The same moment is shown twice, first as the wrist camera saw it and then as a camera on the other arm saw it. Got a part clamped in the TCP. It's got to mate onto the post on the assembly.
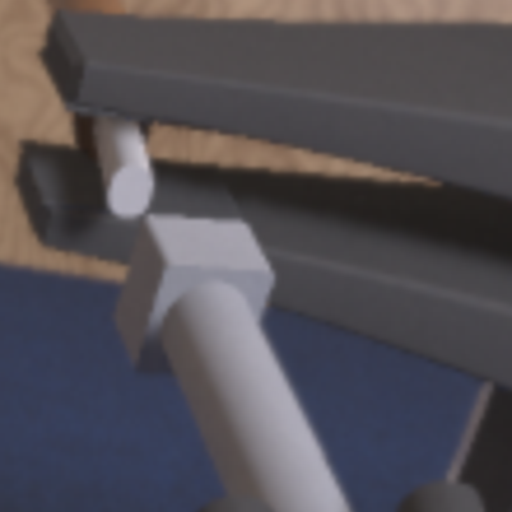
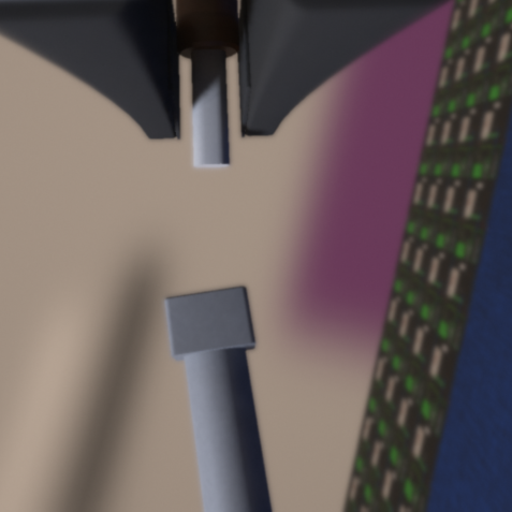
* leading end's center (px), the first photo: [179, 271]
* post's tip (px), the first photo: [130, 191]
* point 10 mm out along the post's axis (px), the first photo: [140, 233]
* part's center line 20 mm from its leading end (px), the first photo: [244, 409]
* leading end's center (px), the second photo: [206, 296]
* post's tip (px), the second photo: [211, 166]
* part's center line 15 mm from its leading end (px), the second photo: [222, 404]
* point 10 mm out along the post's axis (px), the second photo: [213, 229]
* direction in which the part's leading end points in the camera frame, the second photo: [-0.14, -0.91, 0.40]
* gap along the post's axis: 20 mm
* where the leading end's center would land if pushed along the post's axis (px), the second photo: [202, 164]
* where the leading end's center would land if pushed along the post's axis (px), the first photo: [155, 183]
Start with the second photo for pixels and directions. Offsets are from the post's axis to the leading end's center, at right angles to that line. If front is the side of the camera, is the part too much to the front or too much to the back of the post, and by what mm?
Too much to the front, 2 mm.
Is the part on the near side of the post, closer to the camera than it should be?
Yes
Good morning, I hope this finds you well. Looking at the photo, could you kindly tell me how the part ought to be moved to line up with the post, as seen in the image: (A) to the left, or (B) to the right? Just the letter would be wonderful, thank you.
B
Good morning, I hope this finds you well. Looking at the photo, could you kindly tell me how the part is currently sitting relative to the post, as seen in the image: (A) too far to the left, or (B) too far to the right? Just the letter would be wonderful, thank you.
A
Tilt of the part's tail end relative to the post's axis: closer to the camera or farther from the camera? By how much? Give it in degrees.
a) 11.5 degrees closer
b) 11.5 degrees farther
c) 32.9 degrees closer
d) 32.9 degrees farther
a
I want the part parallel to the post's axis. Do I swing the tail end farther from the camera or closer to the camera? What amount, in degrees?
11.5 degrees farther
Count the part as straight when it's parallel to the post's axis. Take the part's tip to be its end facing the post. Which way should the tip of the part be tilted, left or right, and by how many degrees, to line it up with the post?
Right, 6.9 degrees
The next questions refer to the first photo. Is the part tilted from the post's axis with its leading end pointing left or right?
left
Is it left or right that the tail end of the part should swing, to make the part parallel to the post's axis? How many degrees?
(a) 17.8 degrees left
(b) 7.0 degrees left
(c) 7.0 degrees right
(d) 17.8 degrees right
b
